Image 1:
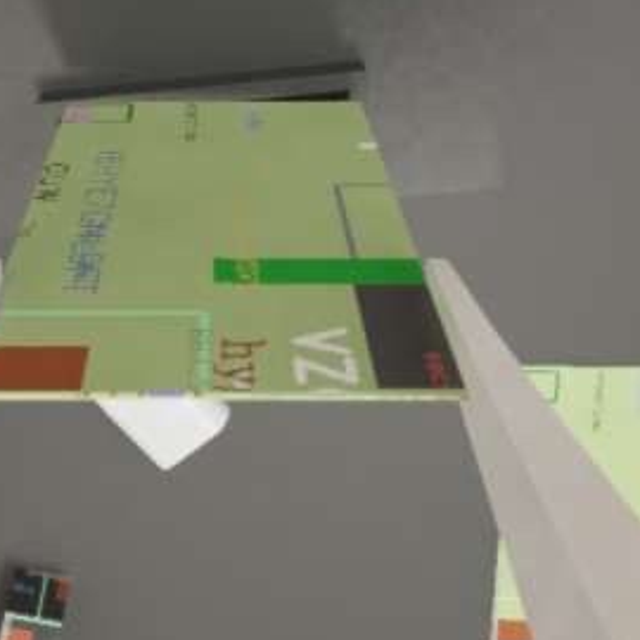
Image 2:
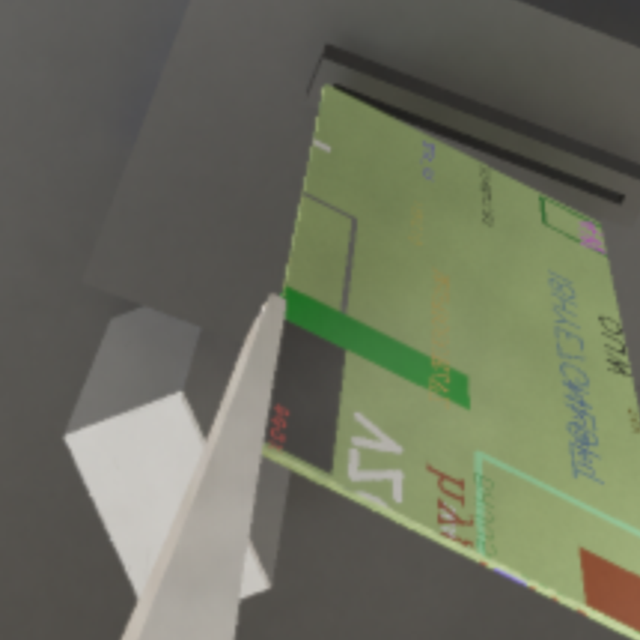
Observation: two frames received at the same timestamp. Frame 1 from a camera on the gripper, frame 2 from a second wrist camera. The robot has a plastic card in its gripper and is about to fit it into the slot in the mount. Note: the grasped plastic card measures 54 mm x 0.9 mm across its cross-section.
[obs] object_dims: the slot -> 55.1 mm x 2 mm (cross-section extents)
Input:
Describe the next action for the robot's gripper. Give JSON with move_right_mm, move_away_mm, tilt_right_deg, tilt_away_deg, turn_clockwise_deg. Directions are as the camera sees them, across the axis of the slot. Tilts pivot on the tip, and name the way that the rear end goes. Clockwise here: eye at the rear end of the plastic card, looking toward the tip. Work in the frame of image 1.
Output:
{"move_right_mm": -2.1, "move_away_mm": 2.1, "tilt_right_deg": 0, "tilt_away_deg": 0, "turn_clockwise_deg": -6}
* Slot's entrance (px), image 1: (203, 109)
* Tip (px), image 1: (214, 104)
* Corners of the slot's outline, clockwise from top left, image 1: (59, 119), (347, 90), (348, 100), (60, 129)
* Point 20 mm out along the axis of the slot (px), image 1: (202, 153)
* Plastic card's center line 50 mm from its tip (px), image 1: (213, 233)
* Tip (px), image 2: (462, 155)
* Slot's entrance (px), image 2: (478, 144)
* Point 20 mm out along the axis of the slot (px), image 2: (480, 206)
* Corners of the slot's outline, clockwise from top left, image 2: (336, 83), (623, 194), (619, 204), (331, 94)
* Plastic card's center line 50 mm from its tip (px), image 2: (466, 342)
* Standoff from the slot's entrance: 2.3 mm
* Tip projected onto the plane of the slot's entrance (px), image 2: (462, 149)
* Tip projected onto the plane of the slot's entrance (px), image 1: (214, 99)

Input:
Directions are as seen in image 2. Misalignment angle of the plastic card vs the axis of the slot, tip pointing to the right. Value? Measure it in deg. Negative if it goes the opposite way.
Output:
0
